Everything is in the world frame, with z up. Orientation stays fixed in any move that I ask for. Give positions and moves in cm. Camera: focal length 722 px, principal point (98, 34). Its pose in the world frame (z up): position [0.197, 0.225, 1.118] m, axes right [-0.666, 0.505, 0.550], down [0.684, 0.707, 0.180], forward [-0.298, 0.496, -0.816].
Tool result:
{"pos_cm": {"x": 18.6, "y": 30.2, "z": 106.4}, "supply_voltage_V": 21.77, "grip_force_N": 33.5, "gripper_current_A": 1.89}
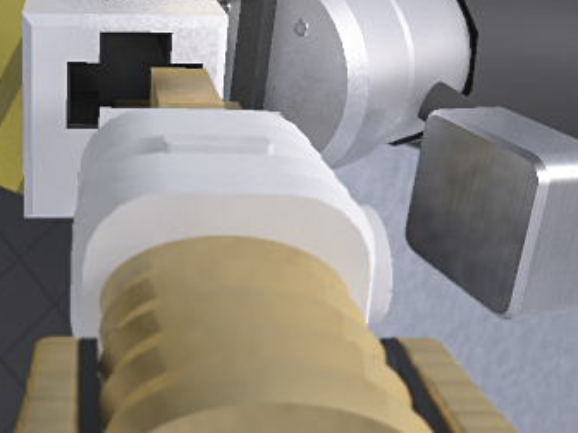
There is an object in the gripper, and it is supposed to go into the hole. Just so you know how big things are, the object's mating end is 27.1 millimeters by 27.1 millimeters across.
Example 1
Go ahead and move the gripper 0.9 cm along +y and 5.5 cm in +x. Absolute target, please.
{"x": 24.1, "y": 31.1, "z": 106.4}

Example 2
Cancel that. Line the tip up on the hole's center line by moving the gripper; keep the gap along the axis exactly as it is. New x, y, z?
{"x": 19.0, "y": 29.6, "z": 106.0}

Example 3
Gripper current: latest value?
1.89 A
